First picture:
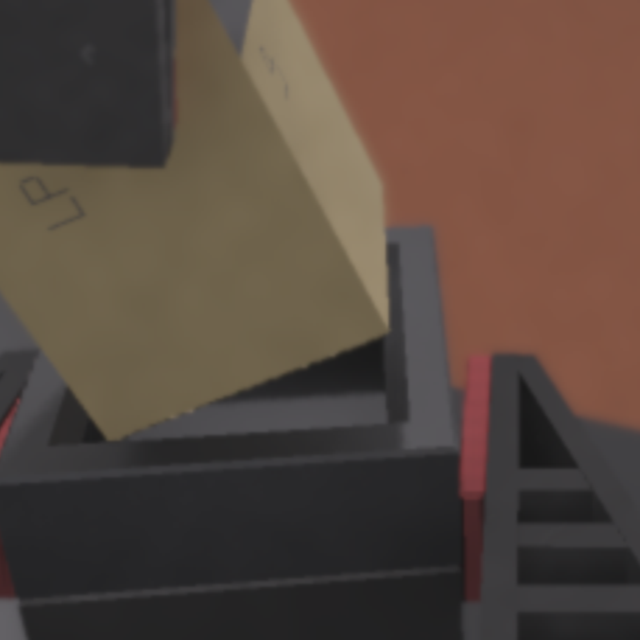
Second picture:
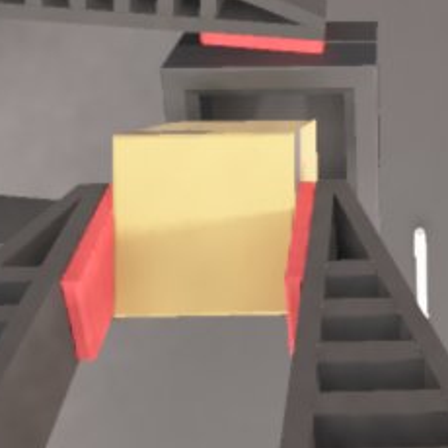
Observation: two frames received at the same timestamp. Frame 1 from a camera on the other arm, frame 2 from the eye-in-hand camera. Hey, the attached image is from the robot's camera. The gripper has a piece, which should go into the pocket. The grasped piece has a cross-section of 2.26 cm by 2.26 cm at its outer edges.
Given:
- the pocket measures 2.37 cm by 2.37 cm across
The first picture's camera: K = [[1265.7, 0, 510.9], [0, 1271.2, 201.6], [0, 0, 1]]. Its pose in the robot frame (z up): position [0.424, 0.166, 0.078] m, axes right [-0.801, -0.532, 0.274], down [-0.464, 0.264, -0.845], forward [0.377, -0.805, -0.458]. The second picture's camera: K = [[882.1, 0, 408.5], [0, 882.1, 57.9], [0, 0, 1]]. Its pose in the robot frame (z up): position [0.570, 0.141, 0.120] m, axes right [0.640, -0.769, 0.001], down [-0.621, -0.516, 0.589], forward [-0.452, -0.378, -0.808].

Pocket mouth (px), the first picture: (244, 332)
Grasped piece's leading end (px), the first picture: (260, 305)
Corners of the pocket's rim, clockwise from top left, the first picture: (124, 267), (380, 253), (385, 409), (76, 429)
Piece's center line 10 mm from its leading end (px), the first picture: (200, 207)
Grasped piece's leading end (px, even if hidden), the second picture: (246, 191)
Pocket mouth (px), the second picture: (274, 164)
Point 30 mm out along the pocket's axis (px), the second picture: (248, 268)
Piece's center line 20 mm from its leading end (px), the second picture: (222, 210)
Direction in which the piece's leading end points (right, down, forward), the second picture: [-0.02, 0.02, 1.00]
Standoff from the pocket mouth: 0.005 m
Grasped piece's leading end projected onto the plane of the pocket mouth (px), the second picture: (250, 176)
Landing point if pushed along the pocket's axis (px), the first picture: (265, 358)
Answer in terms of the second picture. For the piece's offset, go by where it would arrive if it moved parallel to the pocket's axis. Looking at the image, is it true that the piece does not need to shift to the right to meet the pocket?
No
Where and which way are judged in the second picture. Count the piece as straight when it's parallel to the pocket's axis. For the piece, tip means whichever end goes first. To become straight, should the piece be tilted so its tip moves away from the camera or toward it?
It should be tilted so its tip moves toward the camera.
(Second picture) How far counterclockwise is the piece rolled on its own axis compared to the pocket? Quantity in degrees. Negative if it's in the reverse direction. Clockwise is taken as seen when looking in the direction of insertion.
0.0
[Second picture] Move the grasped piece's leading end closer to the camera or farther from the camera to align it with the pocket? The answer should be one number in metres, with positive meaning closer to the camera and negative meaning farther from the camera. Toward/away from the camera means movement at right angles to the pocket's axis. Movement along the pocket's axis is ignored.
0.003
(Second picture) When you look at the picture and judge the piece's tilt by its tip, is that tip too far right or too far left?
The tip is too far right.
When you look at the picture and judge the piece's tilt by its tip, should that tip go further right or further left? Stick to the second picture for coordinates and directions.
The tip should go further left.
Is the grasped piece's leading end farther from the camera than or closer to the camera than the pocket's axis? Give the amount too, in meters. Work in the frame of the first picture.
0.004 m closer
